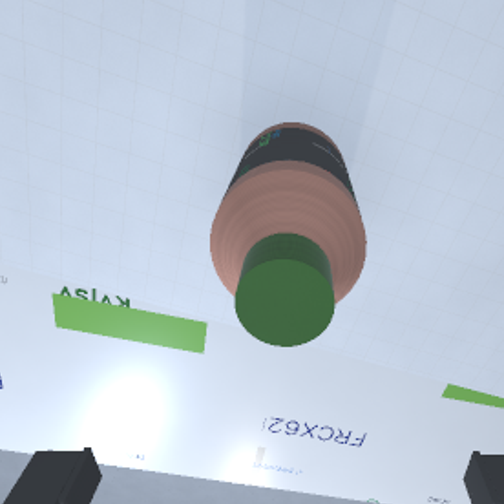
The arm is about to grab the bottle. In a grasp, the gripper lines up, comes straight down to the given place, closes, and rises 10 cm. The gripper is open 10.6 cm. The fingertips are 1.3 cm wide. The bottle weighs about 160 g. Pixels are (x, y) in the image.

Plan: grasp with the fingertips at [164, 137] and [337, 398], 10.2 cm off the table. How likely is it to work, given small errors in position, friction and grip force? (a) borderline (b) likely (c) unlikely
a
